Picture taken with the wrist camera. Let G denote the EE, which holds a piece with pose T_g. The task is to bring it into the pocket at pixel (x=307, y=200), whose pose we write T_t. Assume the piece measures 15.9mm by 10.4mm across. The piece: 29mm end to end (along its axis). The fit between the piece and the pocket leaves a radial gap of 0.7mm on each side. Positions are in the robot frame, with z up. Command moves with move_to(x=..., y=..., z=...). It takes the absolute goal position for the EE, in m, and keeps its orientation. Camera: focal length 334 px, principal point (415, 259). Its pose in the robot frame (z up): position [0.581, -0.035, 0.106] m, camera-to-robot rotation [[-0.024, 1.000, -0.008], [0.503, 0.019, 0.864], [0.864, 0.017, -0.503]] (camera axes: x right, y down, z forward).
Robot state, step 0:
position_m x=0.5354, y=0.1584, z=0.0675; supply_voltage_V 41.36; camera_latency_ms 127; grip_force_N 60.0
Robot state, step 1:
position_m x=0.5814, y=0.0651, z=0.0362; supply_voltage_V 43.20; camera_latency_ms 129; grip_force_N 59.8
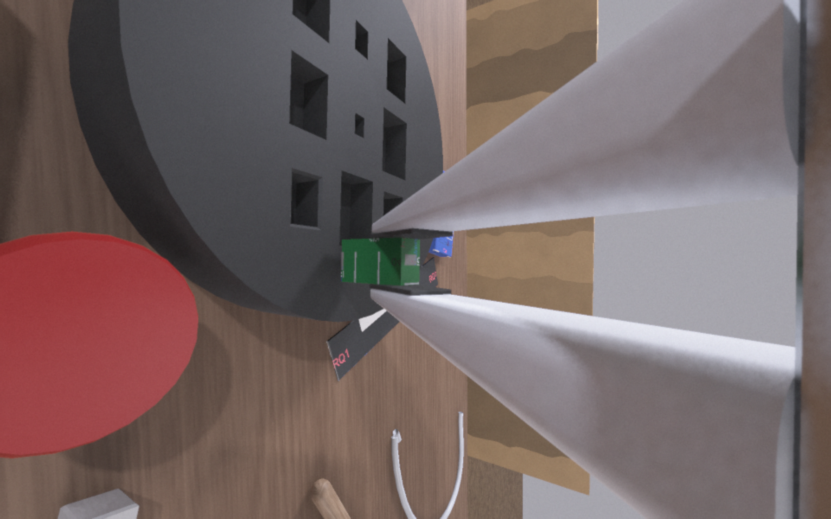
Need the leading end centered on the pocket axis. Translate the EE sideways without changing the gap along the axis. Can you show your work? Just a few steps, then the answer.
Now at x=0.5814, y=0.0651, z=0.0362
Move by x=-0.0206, y=-0.0191, z=0.0000
x: 0.5814 - 0.0206 = 0.5608
y: 0.0651 - 0.0191 = 0.0460
z: 0.0362 + 0.0000 = 0.0362
Answer: move_to(x=0.5608, y=0.0460, z=0.0362)
